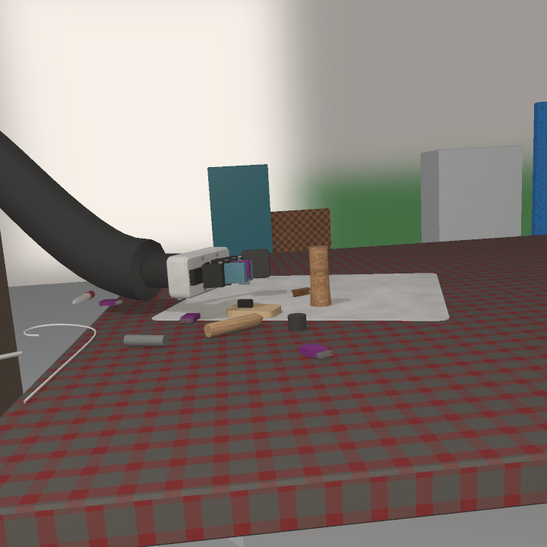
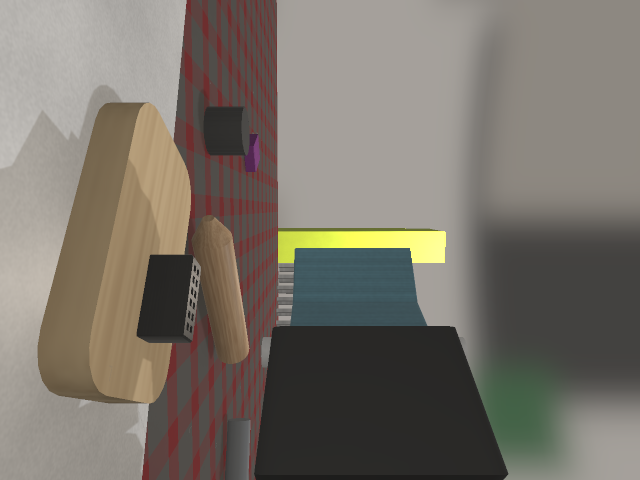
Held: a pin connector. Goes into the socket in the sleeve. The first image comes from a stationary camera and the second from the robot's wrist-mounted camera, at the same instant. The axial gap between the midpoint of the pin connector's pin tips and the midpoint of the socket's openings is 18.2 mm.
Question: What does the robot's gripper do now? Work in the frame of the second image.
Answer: Move the pin connector 1 mm down in the image and 1 mm towards the camera. Then slide it straight in.
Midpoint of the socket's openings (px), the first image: (245, 299)
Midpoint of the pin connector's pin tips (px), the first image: (244, 284)
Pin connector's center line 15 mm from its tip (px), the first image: (243, 272)
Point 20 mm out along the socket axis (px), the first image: (244, 283)
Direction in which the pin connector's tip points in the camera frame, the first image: [0.06, 0.98, 0.17]
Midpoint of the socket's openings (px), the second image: (193, 298)
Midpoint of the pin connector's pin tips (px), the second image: (278, 295)
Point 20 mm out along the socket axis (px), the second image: (286, 298)
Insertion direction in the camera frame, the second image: [-1.00, 0.00, 0.00]
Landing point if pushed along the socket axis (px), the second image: (194, 295)
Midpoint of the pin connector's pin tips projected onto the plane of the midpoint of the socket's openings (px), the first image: (245, 299)
